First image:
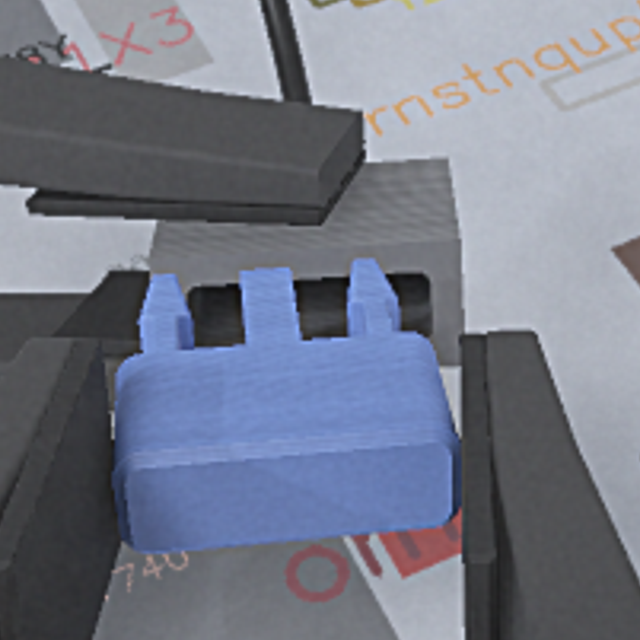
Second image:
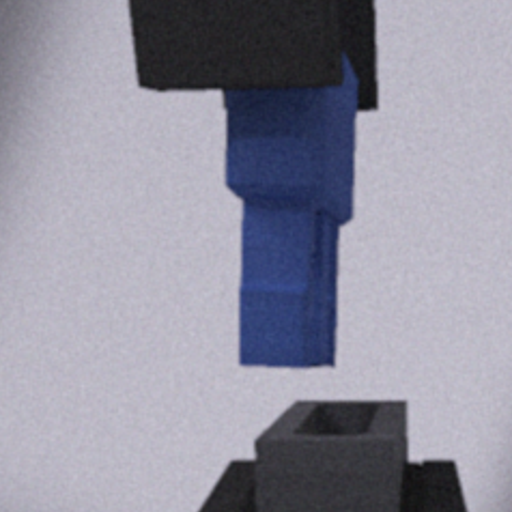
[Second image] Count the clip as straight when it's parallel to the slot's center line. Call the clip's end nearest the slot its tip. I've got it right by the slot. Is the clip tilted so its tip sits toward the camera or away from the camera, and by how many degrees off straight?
Tip toward the camera, 5°

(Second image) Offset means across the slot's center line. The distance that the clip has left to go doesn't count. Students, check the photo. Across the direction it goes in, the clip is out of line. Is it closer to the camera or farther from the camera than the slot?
Closer

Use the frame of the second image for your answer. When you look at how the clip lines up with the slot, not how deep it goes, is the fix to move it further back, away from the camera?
Yes

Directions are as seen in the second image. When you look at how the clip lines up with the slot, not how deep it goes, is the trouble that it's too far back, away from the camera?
No

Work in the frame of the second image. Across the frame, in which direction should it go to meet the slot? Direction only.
right

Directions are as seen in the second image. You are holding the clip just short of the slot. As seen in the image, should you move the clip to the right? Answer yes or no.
Yes

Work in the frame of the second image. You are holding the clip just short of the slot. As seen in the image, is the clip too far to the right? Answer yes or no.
No

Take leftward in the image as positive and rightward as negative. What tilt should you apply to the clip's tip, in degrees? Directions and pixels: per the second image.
-3°
